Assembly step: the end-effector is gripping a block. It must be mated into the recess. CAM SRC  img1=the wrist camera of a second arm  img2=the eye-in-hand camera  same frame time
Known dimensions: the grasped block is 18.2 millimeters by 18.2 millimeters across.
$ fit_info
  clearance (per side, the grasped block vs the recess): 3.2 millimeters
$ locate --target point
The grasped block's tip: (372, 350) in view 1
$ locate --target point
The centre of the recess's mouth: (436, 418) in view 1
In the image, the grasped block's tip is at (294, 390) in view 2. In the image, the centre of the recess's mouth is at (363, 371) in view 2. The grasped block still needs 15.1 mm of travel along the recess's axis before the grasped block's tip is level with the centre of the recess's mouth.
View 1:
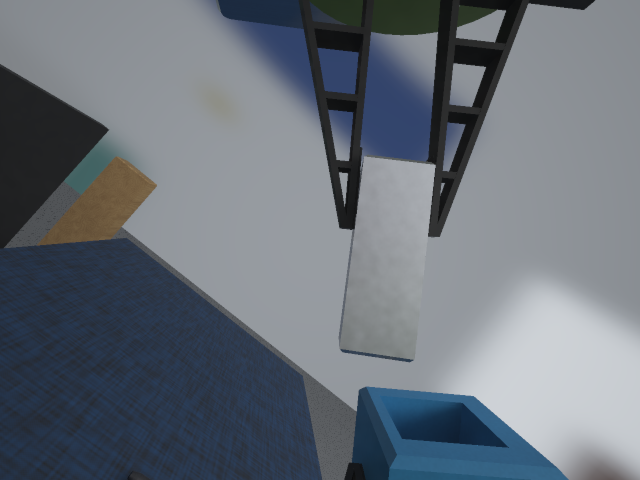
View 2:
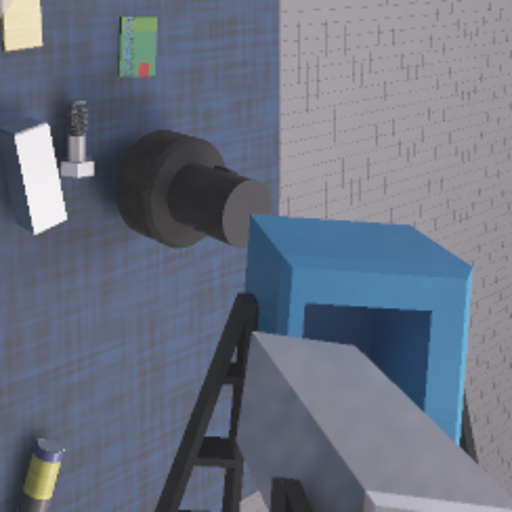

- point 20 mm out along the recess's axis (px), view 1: (443, 340)
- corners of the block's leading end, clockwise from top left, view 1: (341, 341), (397, 349), (409, 362), (342, 352)
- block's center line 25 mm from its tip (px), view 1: (383, 257)
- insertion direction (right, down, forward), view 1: [-0.10, 0.99, -0.03]
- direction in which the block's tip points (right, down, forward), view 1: [-0.14, 0.99, -0.10]
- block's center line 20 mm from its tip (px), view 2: (336, 449)
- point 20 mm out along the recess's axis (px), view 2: (406, 428)
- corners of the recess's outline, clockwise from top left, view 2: (305, 302), (431, 311), (422, 439), (295, 432)
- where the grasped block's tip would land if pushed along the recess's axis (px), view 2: (273, 351)
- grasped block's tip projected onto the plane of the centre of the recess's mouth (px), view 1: (366, 408)
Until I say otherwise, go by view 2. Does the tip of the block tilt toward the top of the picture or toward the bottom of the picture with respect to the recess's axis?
down
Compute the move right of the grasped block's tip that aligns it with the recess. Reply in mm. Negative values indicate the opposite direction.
17
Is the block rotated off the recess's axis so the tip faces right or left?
left
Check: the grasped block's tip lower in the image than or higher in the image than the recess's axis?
higher
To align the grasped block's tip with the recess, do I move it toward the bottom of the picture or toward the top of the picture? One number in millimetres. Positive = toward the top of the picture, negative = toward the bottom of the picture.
-4
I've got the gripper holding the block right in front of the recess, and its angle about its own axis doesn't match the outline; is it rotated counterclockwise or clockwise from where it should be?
It's rotated 5° clockwise from where it should be.
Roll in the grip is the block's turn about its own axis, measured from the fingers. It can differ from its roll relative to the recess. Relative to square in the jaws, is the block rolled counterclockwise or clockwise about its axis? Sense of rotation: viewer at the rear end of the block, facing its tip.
clockwise
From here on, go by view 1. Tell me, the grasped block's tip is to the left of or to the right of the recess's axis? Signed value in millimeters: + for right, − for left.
-18
